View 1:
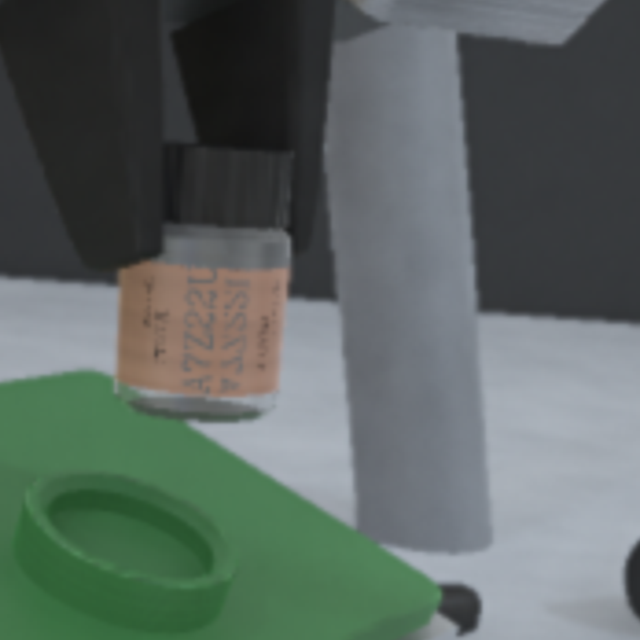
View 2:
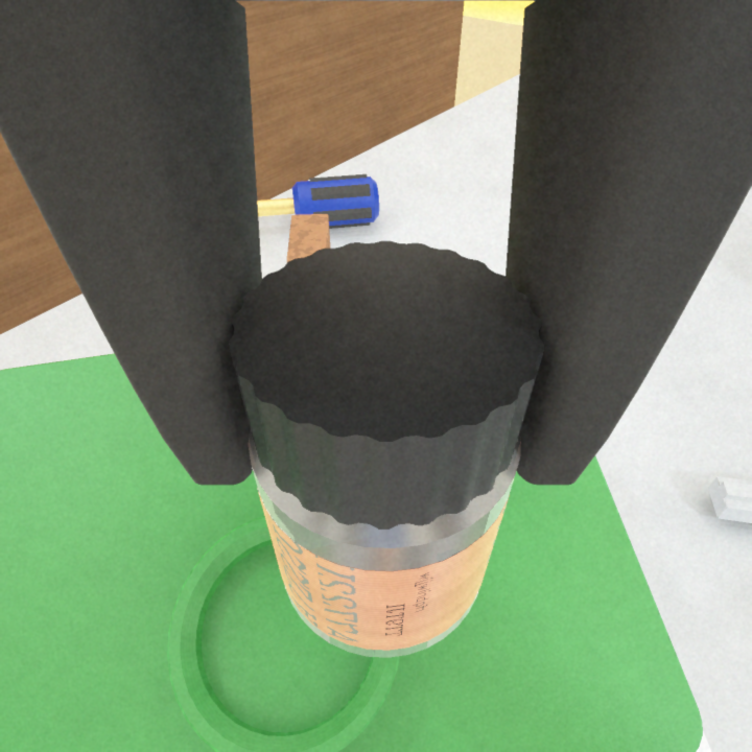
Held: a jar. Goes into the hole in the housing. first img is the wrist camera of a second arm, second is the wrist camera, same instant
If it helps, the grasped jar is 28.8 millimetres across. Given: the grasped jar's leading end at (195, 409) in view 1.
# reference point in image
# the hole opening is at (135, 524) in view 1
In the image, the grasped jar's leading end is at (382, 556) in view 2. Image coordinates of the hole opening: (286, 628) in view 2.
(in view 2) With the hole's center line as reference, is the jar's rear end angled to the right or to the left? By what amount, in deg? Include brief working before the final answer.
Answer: Leading end at (382, 556)
30 mm back along its center line: (384, 422)
If it were straight, that would be at (403, 509)
The difference has a component of 16.5 px to the left
At about 9.79 px/mm, that's 16.5 / 9.79 = 1.7 mm
Its rear end leans asin(1.7 / 30) = 3° that way, so its leading end points to the right
Answer: 3 deg left
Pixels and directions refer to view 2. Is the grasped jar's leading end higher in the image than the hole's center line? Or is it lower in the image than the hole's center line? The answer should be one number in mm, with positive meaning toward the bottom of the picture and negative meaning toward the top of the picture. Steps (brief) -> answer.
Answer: Leading end at (382, 556), hole at (286, 628)
Gap along the axis ≈ 17.1 mm
Pushed straight in, it lands at (375, 571)
Its miss has a component of 57.7 px toward the top of the picture
Scale that way ≈ 6.33 px/mm
Offset = 57.7 / 6.33 = 9.1 mm
Answer: -9.1
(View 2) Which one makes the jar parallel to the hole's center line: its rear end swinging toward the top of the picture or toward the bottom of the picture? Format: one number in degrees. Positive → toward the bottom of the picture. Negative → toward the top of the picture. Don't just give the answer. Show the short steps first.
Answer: Leading end at (382, 556)
30 mm back along its center line: (384, 422)
If it were straight, that would be at (403, 509)
The difference has a component of 90.9 px toward the top of the picture
At about 9.49 px/mm, that's 90.9 / 9.49 = 9.6 mm
Its rear end leans asin(9.6 / 30) = 19° that way, so its leading end points toward the bottom of the picture
Answer: 19
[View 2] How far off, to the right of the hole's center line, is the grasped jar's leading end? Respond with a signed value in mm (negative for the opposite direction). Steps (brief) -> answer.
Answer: Leading end at (382, 556), hole at (286, 628)
Gap along the axis ≈ 17.1 mm
Pushed straight in, it lands at (375, 571)
Its miss has a component of 86.4 px to the right
Scale that way ≈ 5.86 px/mm
Offset = 86.4 / 5.86 = 14.7 mm
Answer: 14.7
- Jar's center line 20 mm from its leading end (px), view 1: (202, 293)
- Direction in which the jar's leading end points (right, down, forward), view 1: [-0.07, 0.93, 0.35]
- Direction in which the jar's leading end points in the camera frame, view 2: [0.00, 0.72, 0.70]
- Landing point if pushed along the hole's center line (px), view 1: (165, 493)
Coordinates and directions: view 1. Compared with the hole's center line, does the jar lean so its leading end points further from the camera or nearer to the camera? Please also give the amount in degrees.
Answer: 10 deg nearer
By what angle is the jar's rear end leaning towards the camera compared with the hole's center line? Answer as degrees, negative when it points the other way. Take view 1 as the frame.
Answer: -10
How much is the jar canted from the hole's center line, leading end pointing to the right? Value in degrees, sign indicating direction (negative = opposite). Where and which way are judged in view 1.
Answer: 16
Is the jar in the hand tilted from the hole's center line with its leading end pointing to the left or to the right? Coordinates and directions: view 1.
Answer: Right
